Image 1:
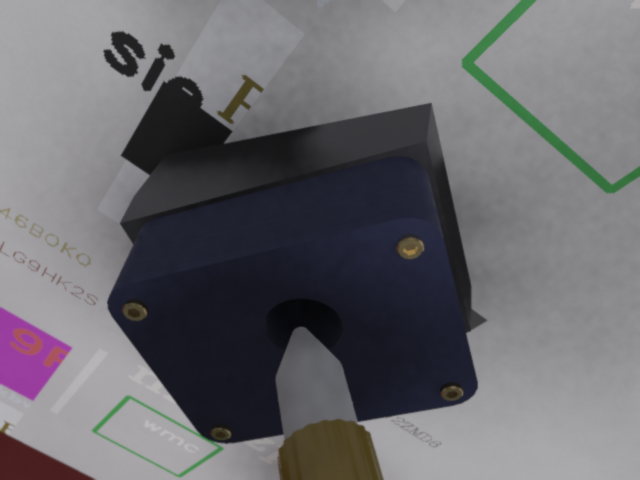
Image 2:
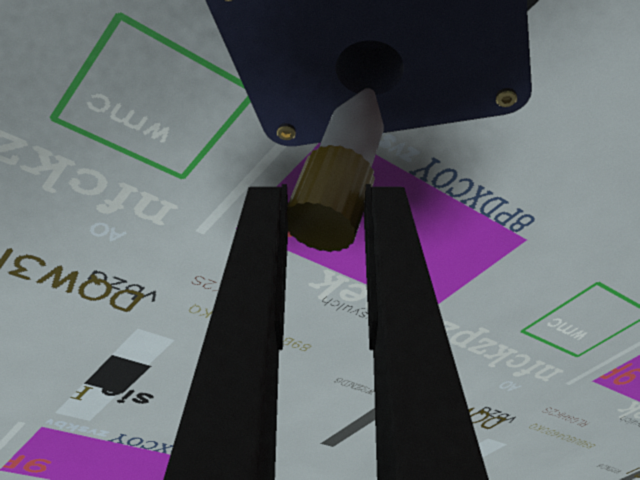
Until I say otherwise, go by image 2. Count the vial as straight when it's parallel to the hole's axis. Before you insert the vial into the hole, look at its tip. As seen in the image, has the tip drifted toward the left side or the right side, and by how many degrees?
The right side, 11.8 degrees

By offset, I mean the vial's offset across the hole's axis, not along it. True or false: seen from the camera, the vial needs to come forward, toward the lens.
True
